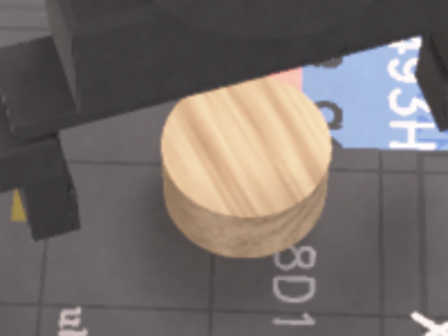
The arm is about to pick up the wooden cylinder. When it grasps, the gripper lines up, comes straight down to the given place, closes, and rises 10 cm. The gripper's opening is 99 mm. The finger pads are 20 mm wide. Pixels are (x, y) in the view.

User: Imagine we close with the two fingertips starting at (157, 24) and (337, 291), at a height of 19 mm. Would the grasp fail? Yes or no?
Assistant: No
